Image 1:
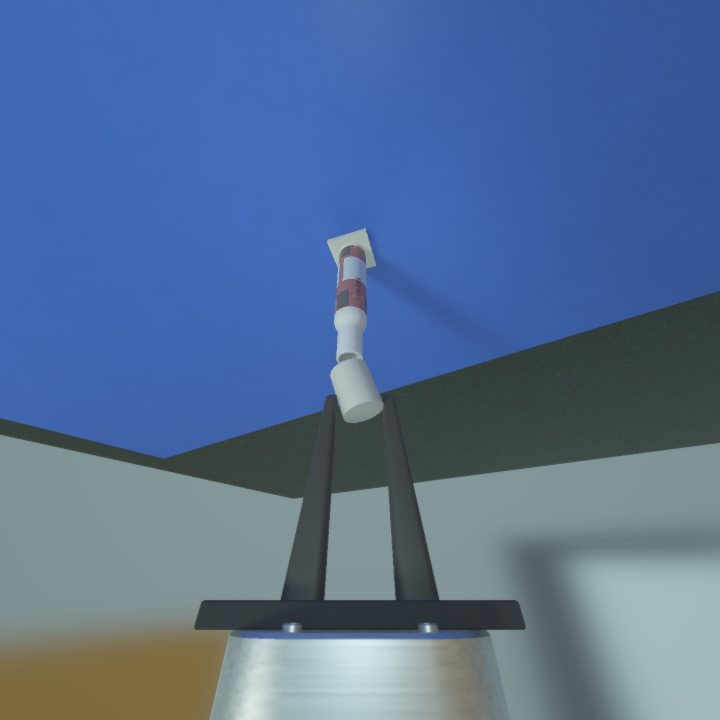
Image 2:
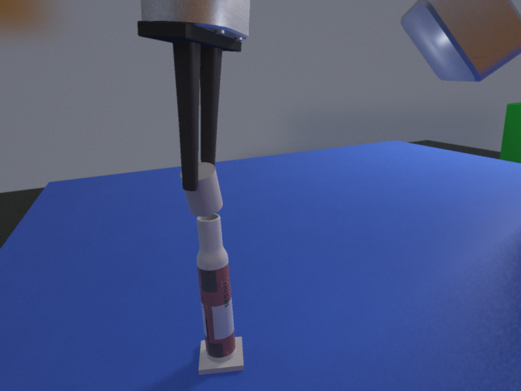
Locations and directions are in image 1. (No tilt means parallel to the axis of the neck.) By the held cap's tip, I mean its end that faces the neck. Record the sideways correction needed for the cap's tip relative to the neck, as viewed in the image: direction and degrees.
Right, 18°
